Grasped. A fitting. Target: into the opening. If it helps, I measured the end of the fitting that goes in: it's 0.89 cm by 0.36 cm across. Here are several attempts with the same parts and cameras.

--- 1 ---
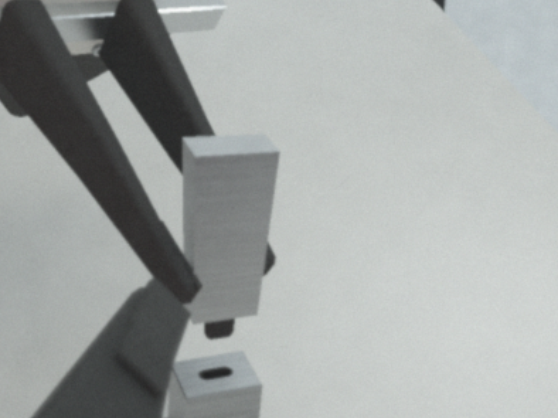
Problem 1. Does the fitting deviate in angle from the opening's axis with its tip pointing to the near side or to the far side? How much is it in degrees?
0°
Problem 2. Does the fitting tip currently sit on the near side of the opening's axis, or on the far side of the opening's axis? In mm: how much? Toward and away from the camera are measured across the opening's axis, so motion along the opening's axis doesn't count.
near side, 0.1 mm
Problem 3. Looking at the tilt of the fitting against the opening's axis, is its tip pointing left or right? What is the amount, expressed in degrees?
0°
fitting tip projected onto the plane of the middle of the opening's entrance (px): (216, 373)

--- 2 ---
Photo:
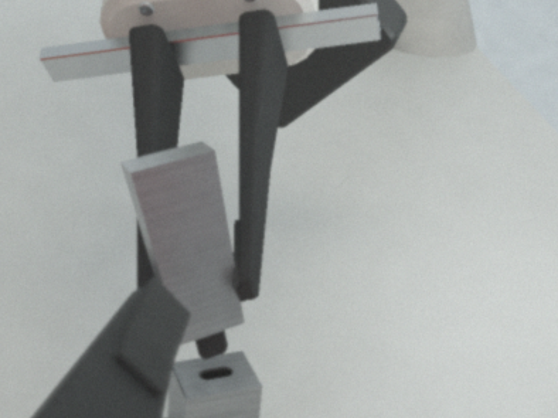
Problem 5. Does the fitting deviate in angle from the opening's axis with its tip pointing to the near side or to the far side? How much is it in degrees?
near side, 7°
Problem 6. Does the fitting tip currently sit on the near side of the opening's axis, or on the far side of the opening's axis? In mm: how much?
near side, 4.3 mm
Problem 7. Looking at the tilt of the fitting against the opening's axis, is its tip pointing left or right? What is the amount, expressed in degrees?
right, 15°
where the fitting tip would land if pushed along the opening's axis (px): (212, 382)
